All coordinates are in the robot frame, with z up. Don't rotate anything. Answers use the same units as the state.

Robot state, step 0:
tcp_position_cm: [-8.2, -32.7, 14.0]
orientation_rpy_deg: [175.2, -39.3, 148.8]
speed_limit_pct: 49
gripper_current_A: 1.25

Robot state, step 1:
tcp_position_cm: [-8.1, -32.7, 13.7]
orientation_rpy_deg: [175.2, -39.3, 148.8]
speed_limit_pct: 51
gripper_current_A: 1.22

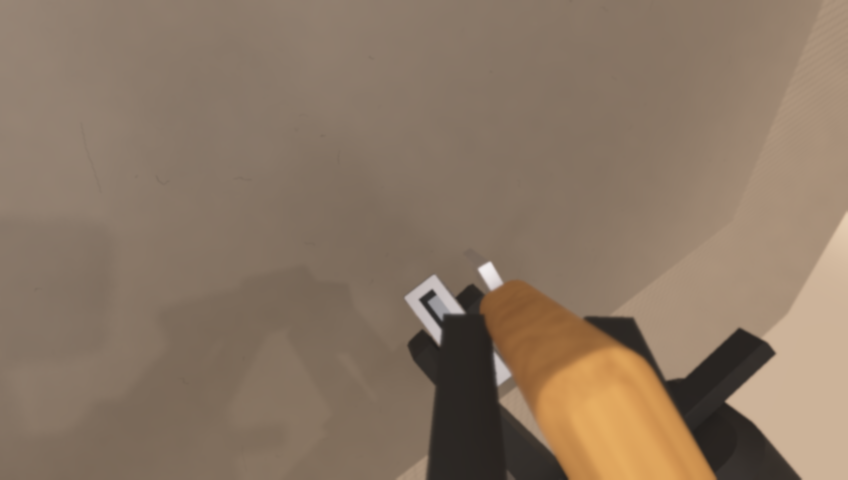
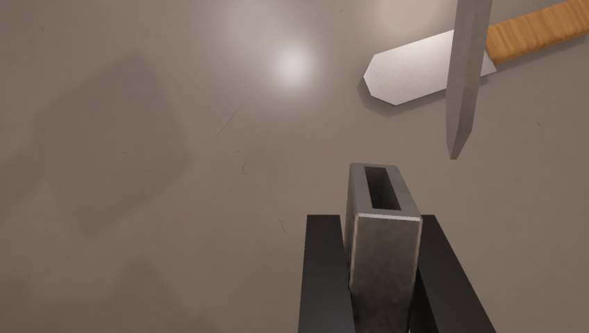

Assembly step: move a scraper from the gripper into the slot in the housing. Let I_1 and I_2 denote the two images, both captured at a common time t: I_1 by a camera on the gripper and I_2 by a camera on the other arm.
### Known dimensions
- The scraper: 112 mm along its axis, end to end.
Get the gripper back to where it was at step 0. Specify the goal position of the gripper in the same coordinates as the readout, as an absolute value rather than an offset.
[-8.2, -32.7, 14.0]
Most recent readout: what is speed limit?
51%
